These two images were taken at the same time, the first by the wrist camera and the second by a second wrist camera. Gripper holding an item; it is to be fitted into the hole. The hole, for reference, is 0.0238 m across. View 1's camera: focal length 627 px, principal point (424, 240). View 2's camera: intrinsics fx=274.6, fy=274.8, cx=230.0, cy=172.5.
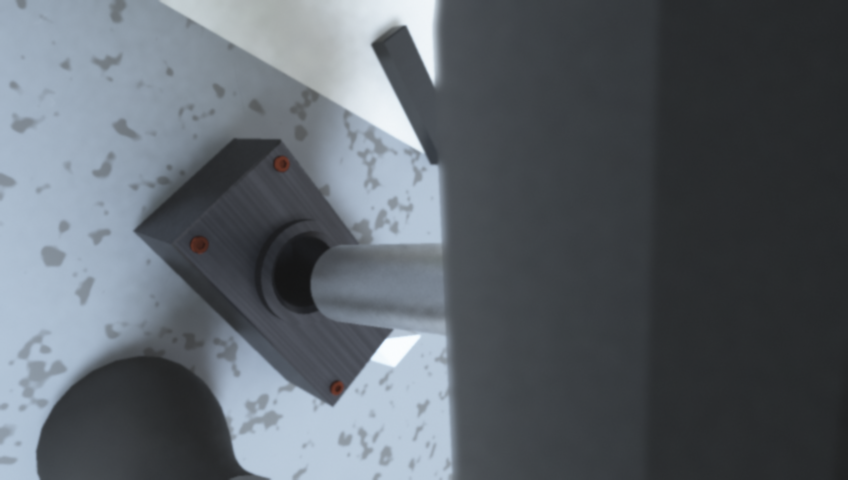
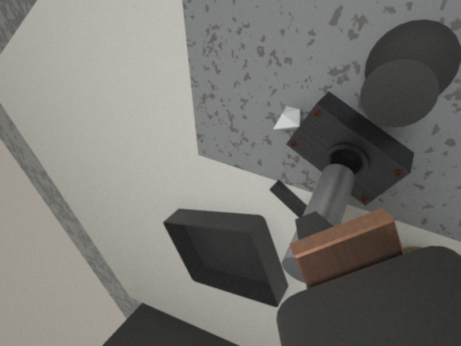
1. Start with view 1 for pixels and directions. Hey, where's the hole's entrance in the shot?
(309, 272)
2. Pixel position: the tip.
(343, 283)
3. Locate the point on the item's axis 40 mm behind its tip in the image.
(432, 288)
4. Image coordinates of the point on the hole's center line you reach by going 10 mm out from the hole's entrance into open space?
(326, 278)
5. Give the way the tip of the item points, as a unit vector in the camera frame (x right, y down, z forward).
[-0.67, 0.02, 0.75]
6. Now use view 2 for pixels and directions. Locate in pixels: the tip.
(338, 176)
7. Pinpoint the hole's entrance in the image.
(344, 164)
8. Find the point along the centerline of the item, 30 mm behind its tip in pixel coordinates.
(327, 203)
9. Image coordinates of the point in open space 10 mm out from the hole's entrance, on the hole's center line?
(341, 170)
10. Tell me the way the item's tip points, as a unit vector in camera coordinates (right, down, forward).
[0.48, -0.61, 0.63]
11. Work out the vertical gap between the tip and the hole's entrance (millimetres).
20 mm
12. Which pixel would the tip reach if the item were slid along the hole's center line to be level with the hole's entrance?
(344, 164)
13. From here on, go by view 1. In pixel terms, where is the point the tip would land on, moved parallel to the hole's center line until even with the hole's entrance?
(309, 272)
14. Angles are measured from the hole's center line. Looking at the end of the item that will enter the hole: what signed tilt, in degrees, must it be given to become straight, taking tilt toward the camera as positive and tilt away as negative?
3.1°
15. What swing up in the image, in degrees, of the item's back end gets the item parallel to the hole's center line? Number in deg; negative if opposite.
-7.9
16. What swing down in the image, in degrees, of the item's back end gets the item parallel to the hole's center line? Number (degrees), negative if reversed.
7.9
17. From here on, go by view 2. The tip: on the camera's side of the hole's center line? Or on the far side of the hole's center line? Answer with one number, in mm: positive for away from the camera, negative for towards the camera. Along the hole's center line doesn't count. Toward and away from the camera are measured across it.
0
